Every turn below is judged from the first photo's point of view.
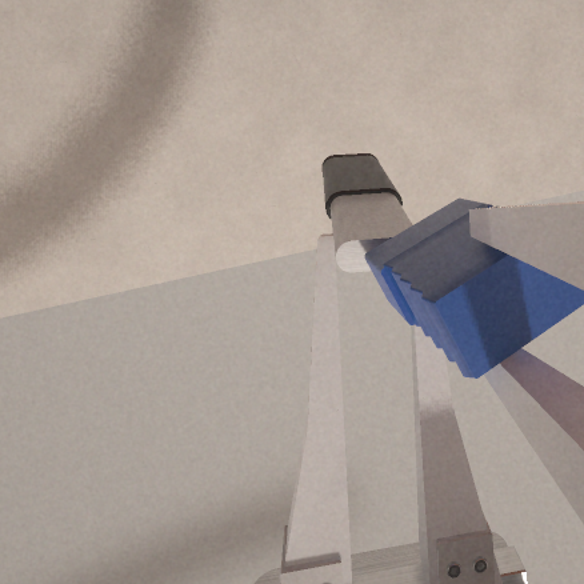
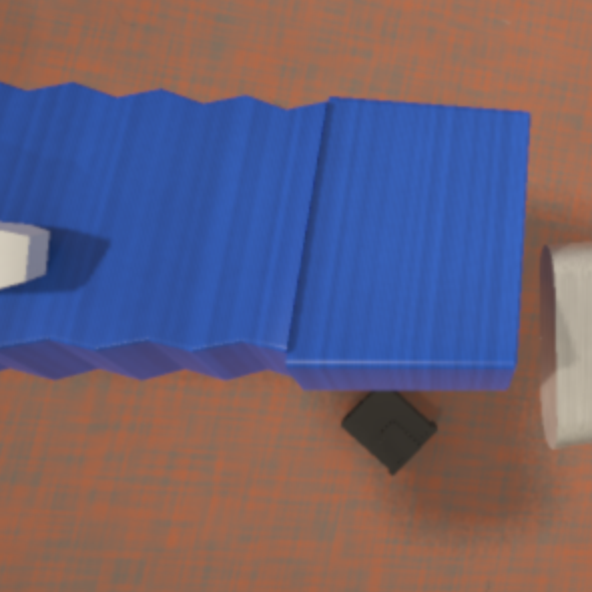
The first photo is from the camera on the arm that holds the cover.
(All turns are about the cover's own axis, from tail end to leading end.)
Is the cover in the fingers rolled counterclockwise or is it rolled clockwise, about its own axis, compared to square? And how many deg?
25° counterclockwise

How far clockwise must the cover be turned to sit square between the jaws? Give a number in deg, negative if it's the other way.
25
